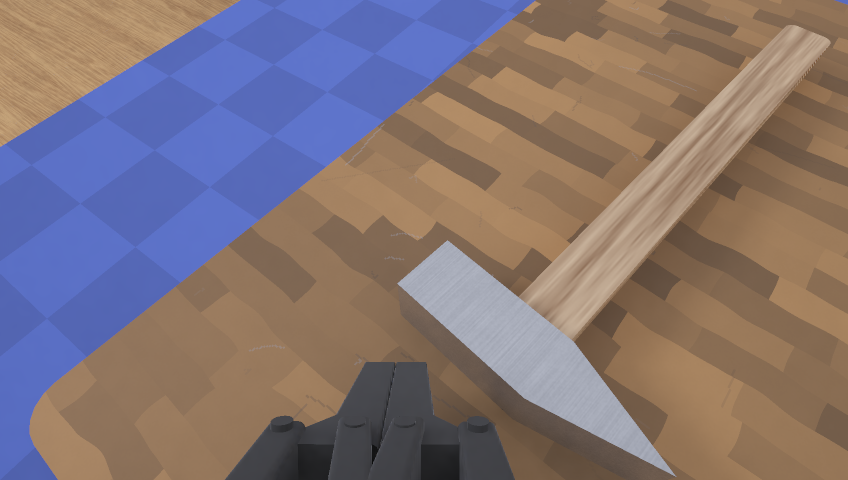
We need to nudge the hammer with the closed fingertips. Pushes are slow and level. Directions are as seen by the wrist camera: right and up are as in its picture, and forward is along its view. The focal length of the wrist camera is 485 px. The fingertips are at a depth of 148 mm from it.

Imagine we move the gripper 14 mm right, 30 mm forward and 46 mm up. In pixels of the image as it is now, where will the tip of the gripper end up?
(439, 241)

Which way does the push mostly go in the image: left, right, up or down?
up

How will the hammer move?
It slides, and turns clockwise by about 30° (seen from above).

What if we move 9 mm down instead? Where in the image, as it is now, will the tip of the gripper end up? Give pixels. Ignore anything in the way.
(395, 419)

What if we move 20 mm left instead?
(332, 391)
